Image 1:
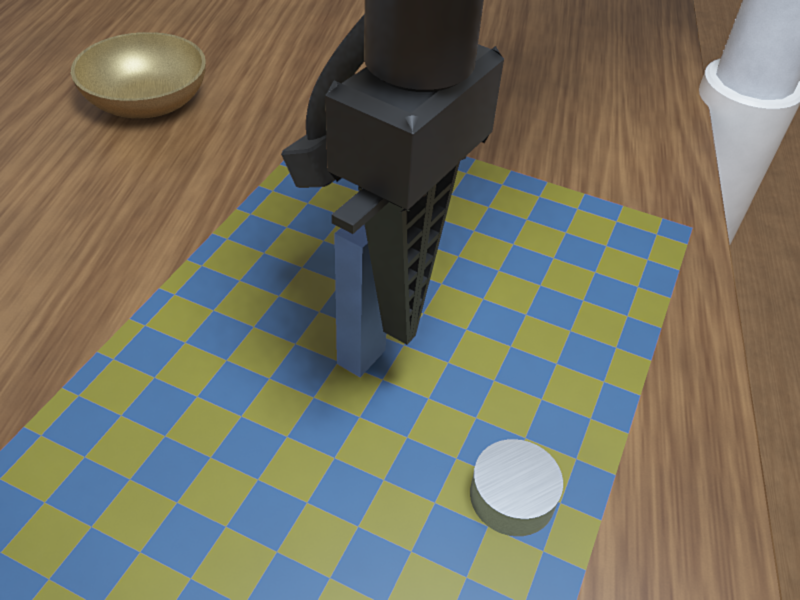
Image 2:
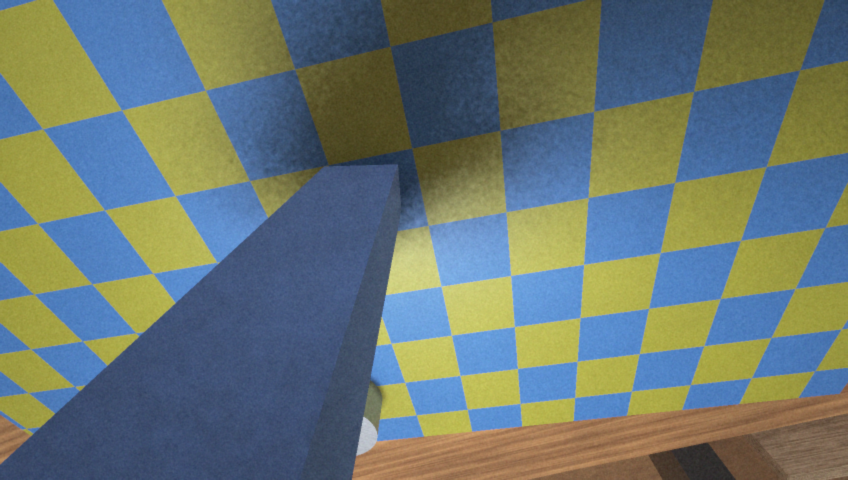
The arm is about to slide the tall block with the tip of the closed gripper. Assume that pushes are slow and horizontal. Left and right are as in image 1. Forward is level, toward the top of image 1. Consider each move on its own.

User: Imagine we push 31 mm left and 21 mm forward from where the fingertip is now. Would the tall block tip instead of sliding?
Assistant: Yes.

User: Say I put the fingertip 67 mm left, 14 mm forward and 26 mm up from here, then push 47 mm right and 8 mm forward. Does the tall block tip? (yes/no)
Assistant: yes
